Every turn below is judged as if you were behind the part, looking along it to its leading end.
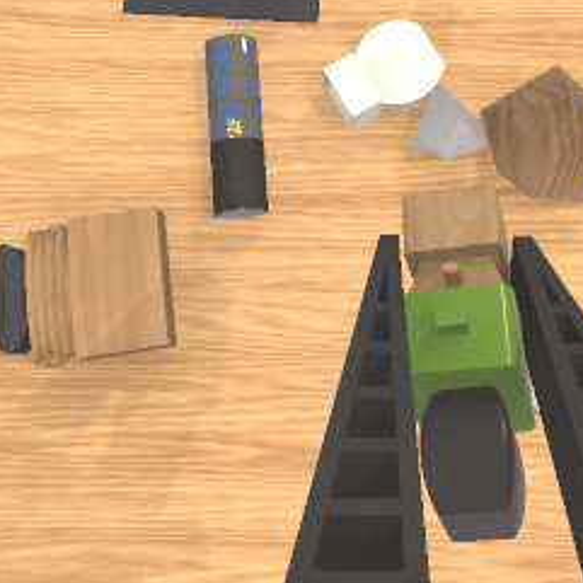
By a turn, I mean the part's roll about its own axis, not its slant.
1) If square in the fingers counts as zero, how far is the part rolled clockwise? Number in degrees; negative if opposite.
-14
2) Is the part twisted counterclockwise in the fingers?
Yes
